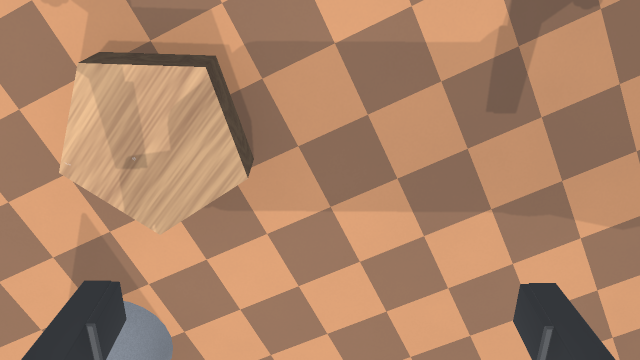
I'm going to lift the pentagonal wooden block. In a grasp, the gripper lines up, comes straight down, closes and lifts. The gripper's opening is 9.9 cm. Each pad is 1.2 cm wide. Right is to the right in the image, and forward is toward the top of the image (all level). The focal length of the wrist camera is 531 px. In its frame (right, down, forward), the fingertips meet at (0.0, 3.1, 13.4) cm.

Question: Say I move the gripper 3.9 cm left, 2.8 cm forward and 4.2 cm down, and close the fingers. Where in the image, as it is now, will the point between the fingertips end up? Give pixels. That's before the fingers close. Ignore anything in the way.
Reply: (190, 138)

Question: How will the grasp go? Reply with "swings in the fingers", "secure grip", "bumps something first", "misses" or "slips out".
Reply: secure grip
